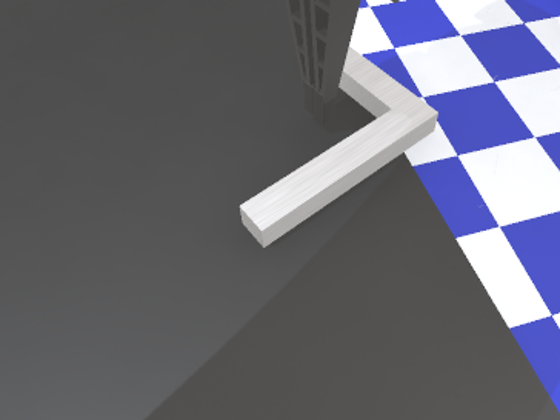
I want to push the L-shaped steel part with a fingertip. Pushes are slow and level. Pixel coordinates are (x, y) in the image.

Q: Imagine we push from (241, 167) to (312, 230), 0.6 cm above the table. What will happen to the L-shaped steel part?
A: It slides, and turns counterclockwise by about 25° (seen from above).
